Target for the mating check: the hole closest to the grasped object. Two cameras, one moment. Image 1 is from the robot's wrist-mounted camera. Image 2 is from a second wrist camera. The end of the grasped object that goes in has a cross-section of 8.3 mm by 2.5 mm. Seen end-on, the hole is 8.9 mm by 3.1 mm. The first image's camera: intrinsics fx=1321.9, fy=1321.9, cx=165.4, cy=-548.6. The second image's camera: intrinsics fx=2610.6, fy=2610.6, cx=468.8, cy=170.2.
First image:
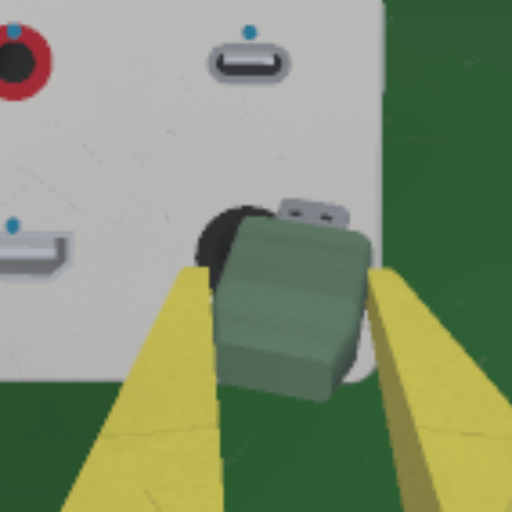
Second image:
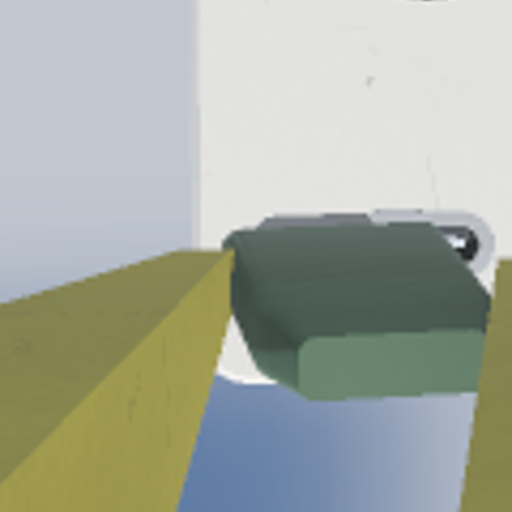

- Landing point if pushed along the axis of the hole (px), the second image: (340, 159)
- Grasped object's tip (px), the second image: (314, 231)
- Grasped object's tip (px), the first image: (314, 210)
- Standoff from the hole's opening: 22.4 mm
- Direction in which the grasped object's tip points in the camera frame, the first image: [0.25, 0.01, 0.97]
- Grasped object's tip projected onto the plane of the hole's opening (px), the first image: (296, 112)
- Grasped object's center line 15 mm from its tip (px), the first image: (294, 287)
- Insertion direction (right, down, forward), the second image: [0.03, -0.23, 0.97]
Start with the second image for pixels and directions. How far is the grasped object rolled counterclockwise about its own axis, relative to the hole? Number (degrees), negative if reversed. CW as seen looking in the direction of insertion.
0
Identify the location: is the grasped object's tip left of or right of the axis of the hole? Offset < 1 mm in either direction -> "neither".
Left
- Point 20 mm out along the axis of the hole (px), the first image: (259, 144)
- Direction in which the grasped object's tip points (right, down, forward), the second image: [-0.22, -0.25, 0.94]
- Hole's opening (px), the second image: (422, 244)
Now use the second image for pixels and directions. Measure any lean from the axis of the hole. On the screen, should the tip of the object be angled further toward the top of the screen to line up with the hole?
No
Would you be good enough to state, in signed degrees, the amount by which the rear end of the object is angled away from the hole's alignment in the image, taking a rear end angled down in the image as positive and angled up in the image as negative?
+2°
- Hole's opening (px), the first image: (249, 63)
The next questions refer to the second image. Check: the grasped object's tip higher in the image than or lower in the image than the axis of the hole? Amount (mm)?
Higher, 6.7 mm
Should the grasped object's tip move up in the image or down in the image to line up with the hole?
Down
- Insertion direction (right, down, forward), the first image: [0.00, -0.02, 1.00]
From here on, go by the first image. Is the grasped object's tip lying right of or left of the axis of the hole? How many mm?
Right, 5.3 mm
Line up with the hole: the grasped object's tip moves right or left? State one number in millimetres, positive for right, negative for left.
-5.3
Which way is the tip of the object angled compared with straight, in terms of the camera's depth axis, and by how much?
Away from the camera, 4°
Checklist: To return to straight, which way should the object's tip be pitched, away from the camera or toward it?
The tip should be pitched 4° toward the camera.
